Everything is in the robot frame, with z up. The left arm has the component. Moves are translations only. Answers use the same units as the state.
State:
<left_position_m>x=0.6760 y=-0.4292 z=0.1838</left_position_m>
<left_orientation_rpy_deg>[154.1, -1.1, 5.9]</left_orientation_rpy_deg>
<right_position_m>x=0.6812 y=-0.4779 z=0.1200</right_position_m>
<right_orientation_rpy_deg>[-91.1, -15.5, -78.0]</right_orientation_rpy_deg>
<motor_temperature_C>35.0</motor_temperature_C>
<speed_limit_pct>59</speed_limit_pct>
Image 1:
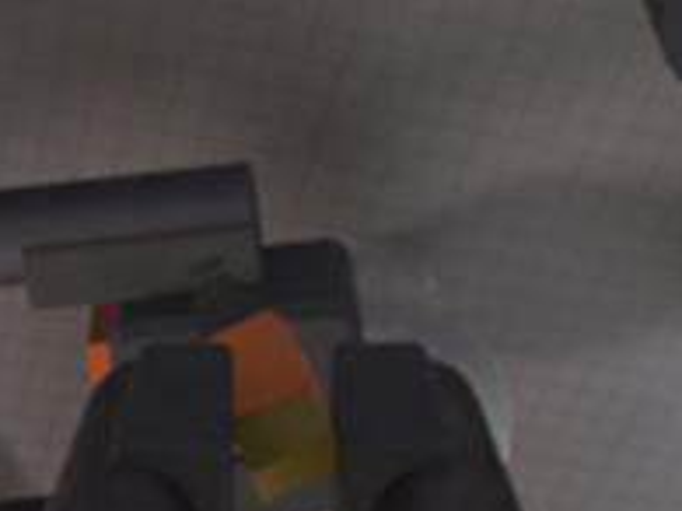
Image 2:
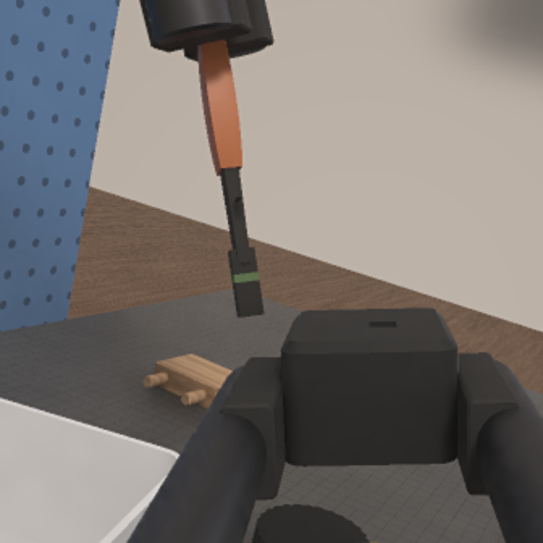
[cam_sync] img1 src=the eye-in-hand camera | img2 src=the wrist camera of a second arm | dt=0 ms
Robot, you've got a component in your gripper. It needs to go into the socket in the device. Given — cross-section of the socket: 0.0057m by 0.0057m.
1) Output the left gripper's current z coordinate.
0.1838 m

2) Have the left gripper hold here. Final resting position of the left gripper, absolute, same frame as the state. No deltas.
x=0.6760 y=-0.4292 z=0.1838
